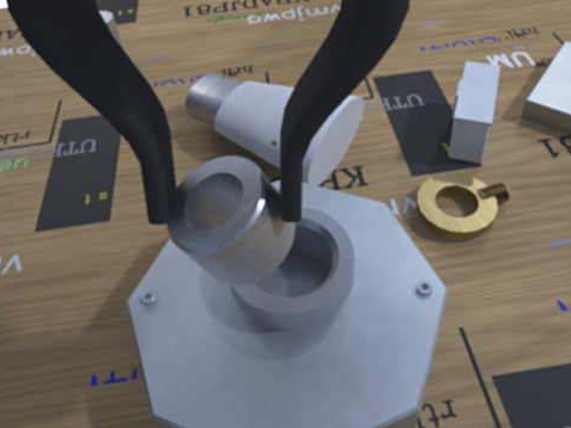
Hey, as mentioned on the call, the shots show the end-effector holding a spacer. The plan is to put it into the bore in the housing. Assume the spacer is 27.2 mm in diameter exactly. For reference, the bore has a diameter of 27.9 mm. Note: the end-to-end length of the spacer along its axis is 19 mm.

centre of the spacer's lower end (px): (247, 236)
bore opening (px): (289, 255)
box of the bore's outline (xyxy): [246, 221, 332, 293]
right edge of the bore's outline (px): (332, 248)
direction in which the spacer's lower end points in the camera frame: [0.38, 0.58, 0.73]
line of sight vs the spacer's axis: 39°
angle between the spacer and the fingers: 31°
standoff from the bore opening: 30.9 mm
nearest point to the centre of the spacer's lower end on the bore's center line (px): (281, 191)
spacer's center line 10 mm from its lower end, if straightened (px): (242, 212)
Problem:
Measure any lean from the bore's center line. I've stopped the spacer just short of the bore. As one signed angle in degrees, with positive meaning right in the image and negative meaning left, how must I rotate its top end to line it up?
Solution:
19°
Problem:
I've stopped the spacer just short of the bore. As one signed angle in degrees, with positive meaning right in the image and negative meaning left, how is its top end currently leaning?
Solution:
-19°
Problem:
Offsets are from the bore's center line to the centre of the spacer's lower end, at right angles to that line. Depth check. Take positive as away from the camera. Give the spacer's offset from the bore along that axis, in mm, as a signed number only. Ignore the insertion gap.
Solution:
-13.9
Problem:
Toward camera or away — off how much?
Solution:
13.9 mm toward the camera.
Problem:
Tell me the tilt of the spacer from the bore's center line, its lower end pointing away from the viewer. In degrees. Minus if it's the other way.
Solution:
5
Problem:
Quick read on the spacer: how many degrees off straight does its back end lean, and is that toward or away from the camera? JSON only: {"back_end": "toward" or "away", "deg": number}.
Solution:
{"back_end": "toward", "deg": 5}
